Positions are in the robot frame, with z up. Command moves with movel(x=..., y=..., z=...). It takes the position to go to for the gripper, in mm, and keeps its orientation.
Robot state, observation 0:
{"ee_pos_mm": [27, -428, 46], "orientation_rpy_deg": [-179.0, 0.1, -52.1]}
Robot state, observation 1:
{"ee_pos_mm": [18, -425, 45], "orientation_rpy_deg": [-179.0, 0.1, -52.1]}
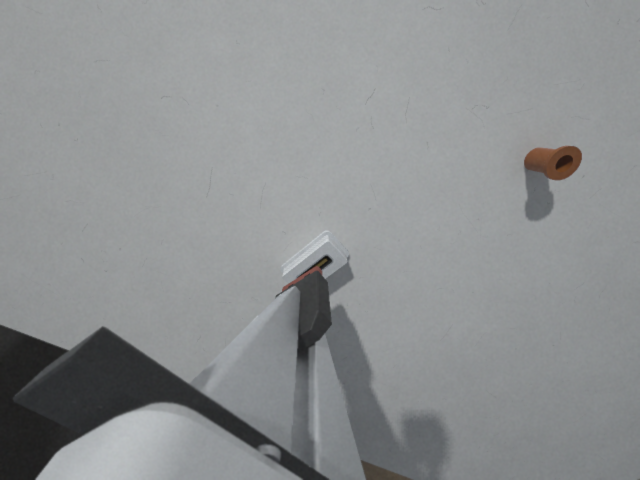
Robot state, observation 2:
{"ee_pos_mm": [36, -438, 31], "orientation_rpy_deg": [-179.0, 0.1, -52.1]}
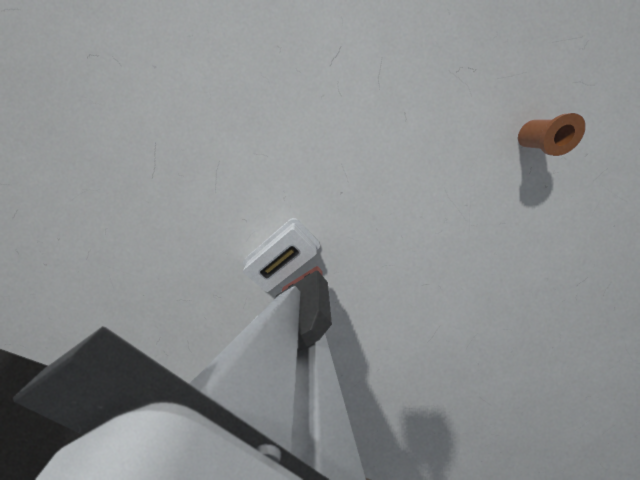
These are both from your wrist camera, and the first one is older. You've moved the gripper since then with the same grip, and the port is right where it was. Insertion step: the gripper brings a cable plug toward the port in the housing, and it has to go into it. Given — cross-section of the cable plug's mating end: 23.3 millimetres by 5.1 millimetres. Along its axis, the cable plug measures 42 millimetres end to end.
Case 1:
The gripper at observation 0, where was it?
[27, -428, 46]
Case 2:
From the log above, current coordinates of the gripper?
[36, -438, 31]
